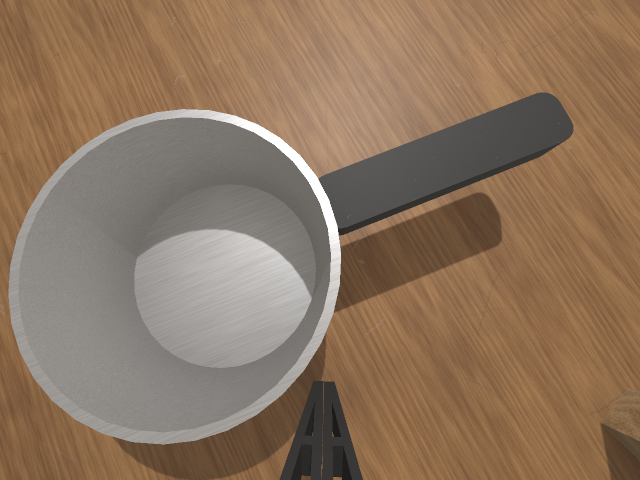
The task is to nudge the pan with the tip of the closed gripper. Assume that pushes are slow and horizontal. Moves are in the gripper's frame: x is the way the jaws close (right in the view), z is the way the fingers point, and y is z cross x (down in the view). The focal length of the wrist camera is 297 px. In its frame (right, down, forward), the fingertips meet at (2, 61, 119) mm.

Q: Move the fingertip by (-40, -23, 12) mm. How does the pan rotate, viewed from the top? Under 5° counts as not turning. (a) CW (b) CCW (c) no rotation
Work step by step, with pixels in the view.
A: The push goes from (323, 391) to (230, 320).
In the view, it goes mostly left.
The center of mass is at (225, 262). Projected to the push's height, it's at (218, 260).
The push's line passes below the center of mass.
Pushing left, below the center of mass, turns it clockwise.
Answer: a

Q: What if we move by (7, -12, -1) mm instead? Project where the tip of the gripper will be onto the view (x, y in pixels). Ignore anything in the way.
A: (341, 367)

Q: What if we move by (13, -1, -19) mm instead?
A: (360, 433)

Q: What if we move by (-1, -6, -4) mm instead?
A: (321, 384)
